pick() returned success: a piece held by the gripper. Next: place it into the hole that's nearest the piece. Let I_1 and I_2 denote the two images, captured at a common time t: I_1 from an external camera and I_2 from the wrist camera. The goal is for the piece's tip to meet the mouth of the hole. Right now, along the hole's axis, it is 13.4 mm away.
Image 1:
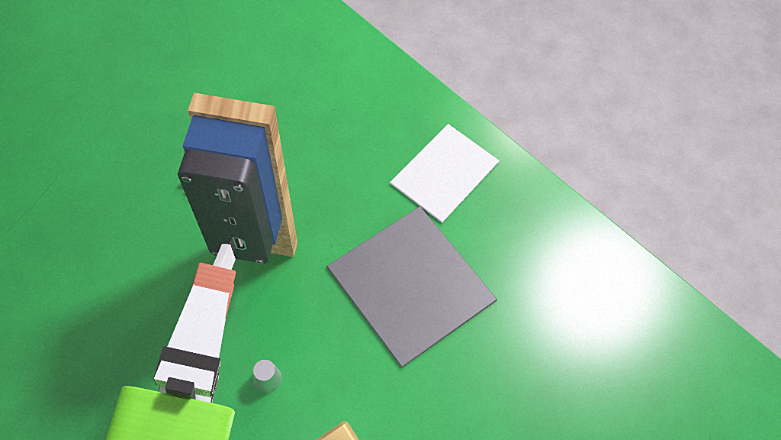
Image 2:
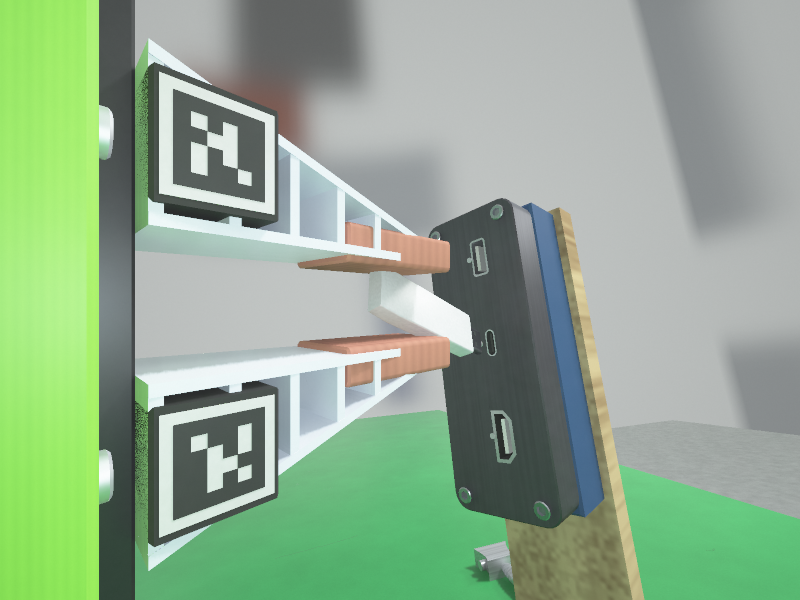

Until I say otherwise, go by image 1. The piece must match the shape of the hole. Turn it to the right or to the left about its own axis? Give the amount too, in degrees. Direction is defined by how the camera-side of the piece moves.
11 degrees right

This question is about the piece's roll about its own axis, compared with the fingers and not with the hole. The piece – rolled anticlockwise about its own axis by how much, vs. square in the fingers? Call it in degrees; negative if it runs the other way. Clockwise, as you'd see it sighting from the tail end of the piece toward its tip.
24

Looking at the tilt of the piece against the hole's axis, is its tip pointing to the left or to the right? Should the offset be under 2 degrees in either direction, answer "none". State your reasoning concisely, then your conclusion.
Tip at (232, 242)
10 mm back along its center line: (227, 255)
If it were straight, that would be at (227, 258)
The difference has a component of 1.4 px to the left
At about 1.77 px/mm, that's 1.4 / 1.77 = 0.8 mm
Its tail end leans asin(0.8 / 10) = 5° that way, so its tip points to the right
Final answer: Right

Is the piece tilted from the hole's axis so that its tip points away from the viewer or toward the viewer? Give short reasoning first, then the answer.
If it were straight, the piece would be seen about 68° from end-on
It's seen about 50° from end-on
Its tail end leans 68 - 50 = 18° toward the viewer, so its tip points away from the viewer
Final answer: Away

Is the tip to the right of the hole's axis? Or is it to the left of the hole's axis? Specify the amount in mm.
3.5 mm right

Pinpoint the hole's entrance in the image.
(232, 221)

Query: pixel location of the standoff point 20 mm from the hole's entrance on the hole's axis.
(223, 251)

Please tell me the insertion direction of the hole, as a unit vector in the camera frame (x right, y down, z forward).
[0.17, -0.88, 0.45]

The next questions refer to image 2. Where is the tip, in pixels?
(478, 343)

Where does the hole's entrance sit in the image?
(490, 342)

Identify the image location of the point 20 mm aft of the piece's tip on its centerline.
(438, 321)

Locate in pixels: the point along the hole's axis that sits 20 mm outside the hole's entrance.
(457, 343)

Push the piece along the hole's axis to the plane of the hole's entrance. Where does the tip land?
(499, 342)

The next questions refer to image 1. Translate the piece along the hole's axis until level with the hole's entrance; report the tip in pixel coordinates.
(238, 222)

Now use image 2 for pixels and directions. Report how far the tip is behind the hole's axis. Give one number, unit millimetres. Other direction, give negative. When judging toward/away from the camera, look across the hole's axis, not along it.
-3.5

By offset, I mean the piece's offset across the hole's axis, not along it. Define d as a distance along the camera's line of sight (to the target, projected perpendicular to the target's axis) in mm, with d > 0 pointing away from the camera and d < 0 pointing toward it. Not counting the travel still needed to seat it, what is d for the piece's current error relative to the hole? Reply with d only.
-3.5
